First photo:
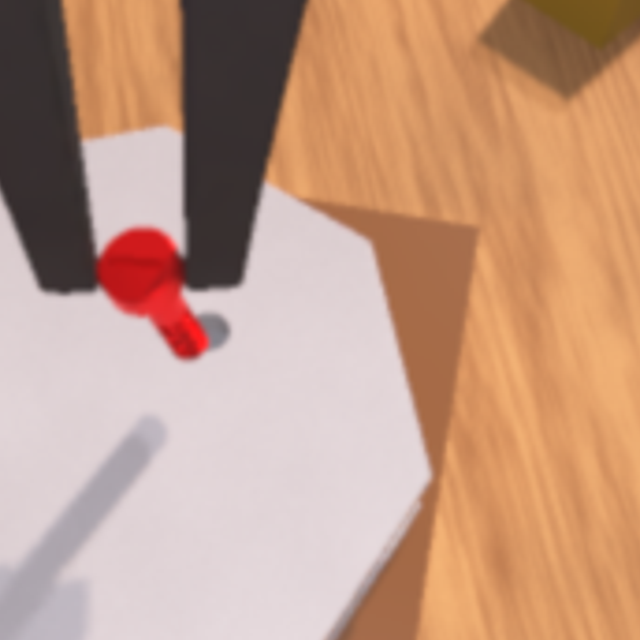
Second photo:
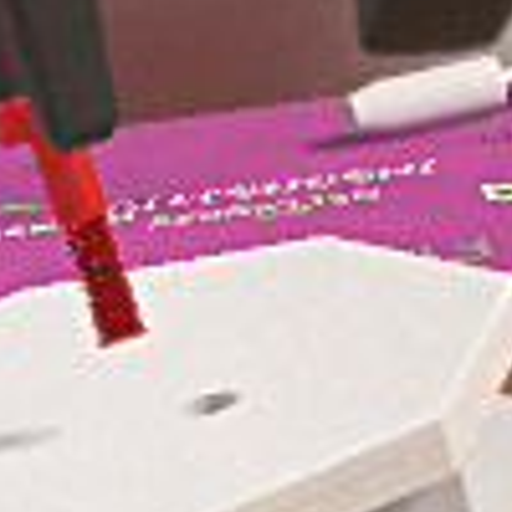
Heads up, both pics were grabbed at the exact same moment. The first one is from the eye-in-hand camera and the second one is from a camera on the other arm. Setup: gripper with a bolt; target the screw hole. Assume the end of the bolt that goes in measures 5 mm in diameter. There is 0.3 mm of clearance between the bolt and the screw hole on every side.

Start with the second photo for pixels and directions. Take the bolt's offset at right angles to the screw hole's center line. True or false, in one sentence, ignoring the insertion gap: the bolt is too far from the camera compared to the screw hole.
True, it is too far from the camera.
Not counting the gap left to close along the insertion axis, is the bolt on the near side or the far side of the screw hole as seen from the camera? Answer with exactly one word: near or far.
far
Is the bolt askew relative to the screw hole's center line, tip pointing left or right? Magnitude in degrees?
3 degrees right
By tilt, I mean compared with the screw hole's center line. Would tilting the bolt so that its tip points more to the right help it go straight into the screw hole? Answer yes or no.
no
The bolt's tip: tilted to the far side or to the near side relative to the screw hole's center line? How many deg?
11 degrees to the near side
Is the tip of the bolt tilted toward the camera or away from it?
toward
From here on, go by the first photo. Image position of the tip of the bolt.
(190, 344)
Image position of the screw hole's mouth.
(208, 331)
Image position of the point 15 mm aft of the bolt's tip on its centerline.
(155, 292)
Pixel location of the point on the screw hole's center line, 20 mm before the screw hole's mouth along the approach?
(201, 259)
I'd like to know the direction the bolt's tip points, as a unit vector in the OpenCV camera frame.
[0.24, 0.34, 0.91]
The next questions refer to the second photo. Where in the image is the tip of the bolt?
(124, 340)
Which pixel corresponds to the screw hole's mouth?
(208, 404)
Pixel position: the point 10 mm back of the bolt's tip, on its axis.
(87, 230)
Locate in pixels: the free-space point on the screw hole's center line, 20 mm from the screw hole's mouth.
(147, 187)
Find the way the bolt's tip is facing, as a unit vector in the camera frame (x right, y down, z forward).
[0.32, 0.94, 0.06]
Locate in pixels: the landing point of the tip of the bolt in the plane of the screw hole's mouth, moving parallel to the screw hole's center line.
(147, 419)
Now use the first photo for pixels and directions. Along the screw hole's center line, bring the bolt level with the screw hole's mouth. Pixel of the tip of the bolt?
(193, 367)
